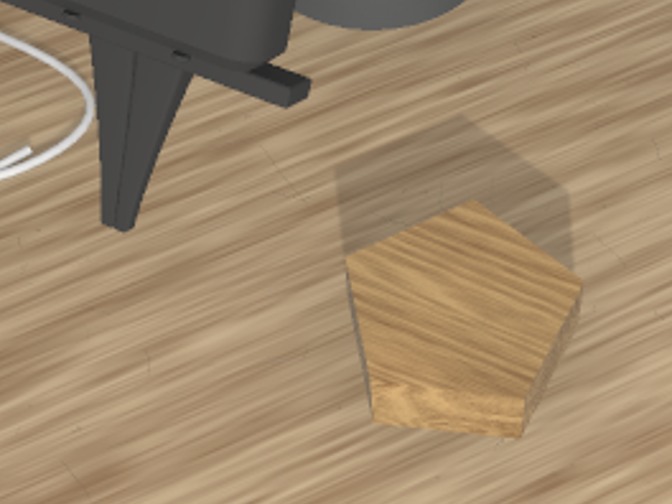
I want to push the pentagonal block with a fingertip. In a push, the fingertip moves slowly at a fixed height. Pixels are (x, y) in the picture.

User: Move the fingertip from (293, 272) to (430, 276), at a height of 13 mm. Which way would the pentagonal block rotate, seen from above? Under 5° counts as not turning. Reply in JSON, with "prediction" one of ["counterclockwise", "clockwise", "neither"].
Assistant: {"prediction": "clockwise"}
